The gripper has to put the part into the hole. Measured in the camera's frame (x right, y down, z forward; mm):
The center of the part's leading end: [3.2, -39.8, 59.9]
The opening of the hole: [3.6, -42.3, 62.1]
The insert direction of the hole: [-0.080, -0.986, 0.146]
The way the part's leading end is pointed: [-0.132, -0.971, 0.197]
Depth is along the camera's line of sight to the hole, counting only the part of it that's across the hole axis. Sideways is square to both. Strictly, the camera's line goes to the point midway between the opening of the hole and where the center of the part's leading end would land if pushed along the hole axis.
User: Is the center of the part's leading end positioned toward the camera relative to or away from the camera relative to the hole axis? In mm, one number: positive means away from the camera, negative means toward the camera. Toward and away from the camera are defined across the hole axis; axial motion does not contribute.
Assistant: -1.9
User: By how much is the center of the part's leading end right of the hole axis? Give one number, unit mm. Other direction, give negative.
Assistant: -0.5
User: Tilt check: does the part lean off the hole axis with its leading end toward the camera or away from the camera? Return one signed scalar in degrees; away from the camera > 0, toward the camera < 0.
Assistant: +3
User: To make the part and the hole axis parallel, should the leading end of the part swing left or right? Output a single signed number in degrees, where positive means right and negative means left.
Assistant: +3
